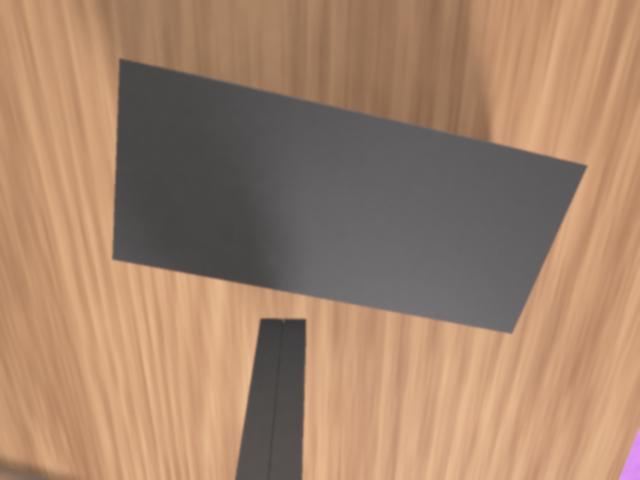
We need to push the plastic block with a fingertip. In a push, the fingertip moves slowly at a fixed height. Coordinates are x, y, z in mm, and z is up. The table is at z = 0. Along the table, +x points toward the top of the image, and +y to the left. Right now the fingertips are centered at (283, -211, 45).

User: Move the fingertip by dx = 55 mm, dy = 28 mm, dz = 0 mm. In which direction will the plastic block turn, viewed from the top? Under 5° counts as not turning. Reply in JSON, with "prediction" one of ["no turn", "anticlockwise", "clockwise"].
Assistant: {"prediction": "clockwise"}

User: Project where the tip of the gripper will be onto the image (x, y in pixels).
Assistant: (190, 182)

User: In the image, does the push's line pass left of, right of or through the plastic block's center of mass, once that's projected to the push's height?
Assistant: Left of it
